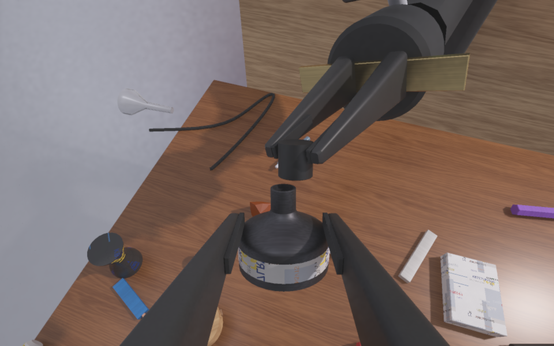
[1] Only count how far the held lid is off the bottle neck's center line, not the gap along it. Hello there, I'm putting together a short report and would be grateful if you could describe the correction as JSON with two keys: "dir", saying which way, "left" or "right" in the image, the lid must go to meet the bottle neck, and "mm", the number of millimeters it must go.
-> {"dir": "left", "mm": 6}

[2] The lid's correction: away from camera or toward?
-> Toward the camera.
